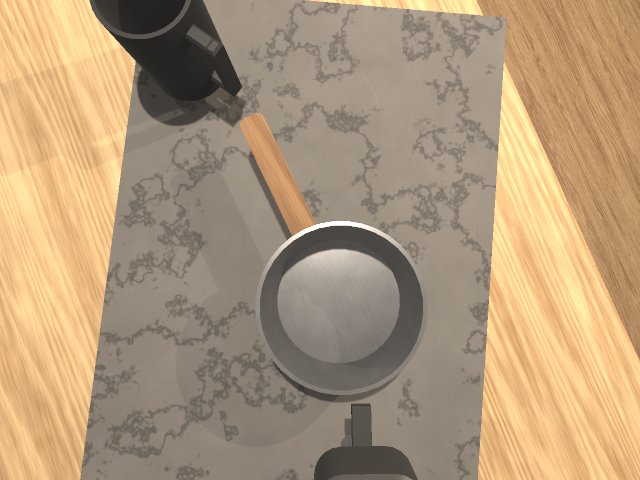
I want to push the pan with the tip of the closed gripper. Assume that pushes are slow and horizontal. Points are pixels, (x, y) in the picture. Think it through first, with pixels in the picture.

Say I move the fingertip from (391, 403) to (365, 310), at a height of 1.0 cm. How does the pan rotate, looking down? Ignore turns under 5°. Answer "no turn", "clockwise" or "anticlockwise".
Center of mass: (335, 295)
Looking along the push, its line passes 2.2 cm right of the center of mass.
Pushing on the right turns it counterclockwise.
Answer: anticlockwise
